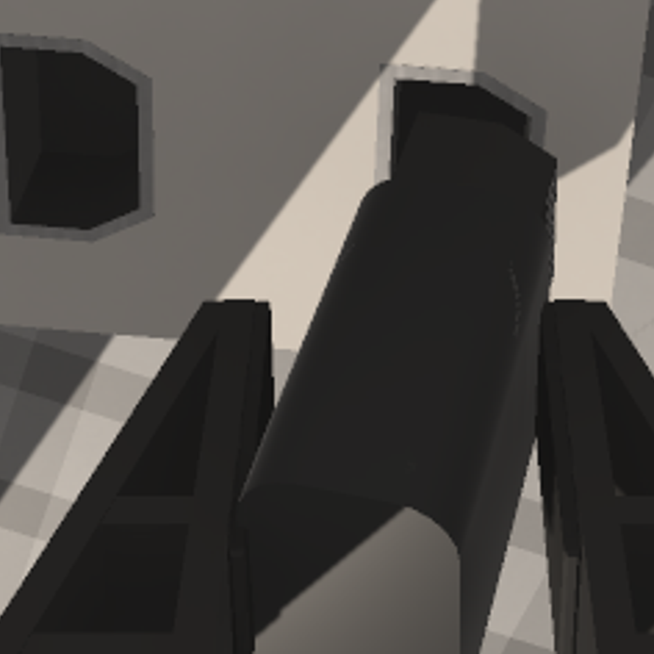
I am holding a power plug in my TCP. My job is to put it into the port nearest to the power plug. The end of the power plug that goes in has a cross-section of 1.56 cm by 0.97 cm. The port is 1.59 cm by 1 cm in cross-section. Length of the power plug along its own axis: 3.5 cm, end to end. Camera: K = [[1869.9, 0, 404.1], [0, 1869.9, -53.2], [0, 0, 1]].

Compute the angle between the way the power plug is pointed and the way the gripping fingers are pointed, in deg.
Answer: 16

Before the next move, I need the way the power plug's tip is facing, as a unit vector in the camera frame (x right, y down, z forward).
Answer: [0.25, -0.54, 0.81]

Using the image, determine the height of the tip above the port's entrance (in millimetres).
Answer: 5.5

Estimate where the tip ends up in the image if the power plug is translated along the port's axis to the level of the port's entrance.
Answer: (490, 161)

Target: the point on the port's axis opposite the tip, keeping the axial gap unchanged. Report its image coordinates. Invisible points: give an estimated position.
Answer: (453, 219)

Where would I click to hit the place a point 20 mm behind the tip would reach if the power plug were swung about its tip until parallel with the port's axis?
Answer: (477, 399)

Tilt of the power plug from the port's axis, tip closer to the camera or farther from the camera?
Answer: closer

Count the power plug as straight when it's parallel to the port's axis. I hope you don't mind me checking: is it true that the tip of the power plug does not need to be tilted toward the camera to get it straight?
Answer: Yes

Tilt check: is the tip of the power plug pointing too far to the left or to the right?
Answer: right

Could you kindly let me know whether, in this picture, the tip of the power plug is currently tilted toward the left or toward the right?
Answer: The tip is tilted toward the right.

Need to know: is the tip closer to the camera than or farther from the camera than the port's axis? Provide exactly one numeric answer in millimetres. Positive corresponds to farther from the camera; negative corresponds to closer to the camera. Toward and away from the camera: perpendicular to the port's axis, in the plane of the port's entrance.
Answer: -1.4

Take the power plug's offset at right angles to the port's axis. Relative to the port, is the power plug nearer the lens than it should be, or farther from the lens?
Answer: Nearer

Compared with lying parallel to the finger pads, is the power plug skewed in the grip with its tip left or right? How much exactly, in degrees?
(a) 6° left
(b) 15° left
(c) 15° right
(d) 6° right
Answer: c

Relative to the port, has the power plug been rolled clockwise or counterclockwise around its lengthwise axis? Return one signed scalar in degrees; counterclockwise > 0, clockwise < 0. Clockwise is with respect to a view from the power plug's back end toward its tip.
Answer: 3

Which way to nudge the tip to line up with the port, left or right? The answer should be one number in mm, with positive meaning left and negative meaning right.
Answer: 2.4

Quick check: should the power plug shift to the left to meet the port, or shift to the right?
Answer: It should shift to the left.

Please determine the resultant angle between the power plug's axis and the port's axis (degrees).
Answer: 12
